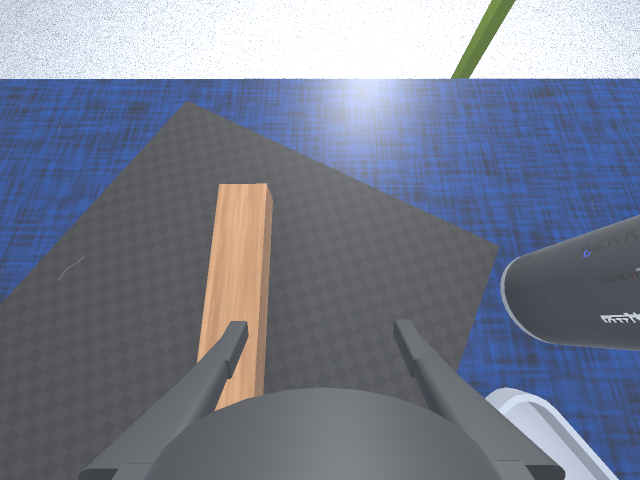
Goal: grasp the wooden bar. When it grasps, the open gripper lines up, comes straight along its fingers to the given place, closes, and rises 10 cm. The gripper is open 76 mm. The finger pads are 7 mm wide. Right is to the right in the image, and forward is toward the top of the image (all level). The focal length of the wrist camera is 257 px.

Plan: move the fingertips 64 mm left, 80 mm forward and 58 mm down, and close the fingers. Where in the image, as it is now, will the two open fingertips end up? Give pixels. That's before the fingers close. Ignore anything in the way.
(198, 227) and (289, 226)

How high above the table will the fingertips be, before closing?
18 mm

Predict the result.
It's held firmly, and lifts cleanly.
